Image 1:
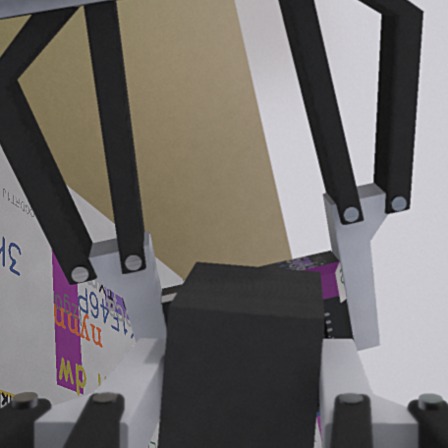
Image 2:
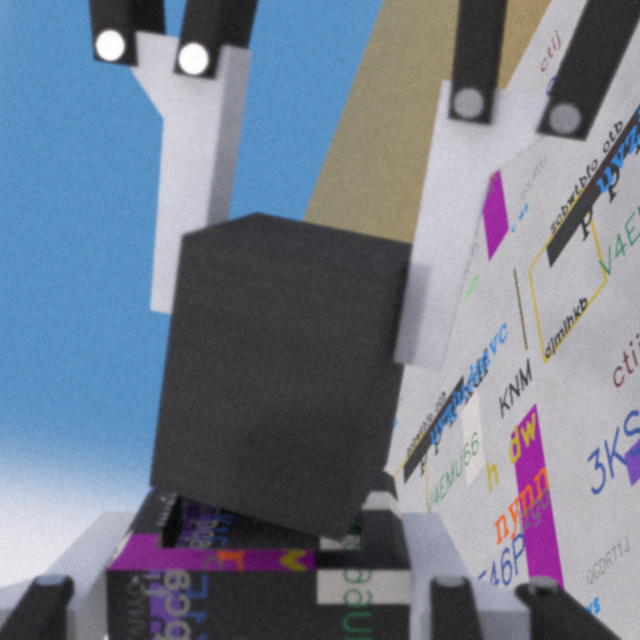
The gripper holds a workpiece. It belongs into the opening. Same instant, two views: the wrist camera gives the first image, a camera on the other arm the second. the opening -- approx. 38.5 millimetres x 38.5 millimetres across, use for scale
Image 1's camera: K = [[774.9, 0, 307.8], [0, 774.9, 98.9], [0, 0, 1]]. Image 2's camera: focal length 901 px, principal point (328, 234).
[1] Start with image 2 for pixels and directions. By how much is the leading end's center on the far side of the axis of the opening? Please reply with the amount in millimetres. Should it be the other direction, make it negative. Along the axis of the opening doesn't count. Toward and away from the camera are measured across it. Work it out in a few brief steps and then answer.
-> Image 2: leading end at (276, 474), opening at (266, 507)
Image 1: leading end at (253, 328), opening at (267, 356)
Let g be the gap along the axis, d the offset away from image 2's camera, and s the offset to the right in image 2
s ≈ 2.0 mm
In image 2 it looks 5.7 mm out along the axis: 0.93 g + 0.38 d = 5.7
In image 1 it looks -8.5 mm out along the axis: 0.39 g + 0.92 d - 0.04 s = -8.5
Solving: g = 11.9 mm, d = -14.2 mm
Answer: -14.2

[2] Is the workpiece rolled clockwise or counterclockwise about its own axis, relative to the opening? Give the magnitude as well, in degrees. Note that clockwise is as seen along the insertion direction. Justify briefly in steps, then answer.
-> Across its leading end, its midline runs from (191, 450) to (366, 500)
Matched to the opening, that would run from (183, 460) to (369, 489)
So it's rolled about 15° clockwise
Answer: Clockwise, 15°

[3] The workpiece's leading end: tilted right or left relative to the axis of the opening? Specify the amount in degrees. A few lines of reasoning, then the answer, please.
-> Leading end at (276, 474)
30 mm back along its center line: (300, 321)
If it were straight, that would be at (275, 316)
The difference has a component of 24.6 px right
At about 5.49 px/mm, that's 24.6 / 5.49 = 4.5 mm
Its back end leans asin(4.5 / 30) = 9° that way, so its leading end points left
Answer: Left, 9°

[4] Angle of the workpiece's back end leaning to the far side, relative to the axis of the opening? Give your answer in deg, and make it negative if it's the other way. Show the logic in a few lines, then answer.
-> If it were straight, the workpiece would be seen about 70° from end-on
It's seen about 65° from end-on
Its back end leans 70 - 65 = 5° to the near side, so its leading end points to the far side
Answer: -5

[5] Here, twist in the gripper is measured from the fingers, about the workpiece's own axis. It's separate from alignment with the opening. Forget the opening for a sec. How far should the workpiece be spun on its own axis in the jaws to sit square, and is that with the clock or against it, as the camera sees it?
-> 4 degrees against the clock
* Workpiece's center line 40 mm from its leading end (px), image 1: (242, 381)
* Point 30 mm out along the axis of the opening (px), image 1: (281, 401)
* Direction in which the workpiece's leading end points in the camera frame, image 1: [-0.01, -0.01, 1.00]
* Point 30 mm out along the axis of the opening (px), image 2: (265, 362)
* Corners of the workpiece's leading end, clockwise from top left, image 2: (148, 487), (226, 421), (387, 464), (341, 543)
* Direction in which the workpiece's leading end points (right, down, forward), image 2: [-0.16, 0.97, 0.17]
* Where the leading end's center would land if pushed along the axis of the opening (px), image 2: (277, 537)
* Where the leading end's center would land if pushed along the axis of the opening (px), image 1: (249, 314)
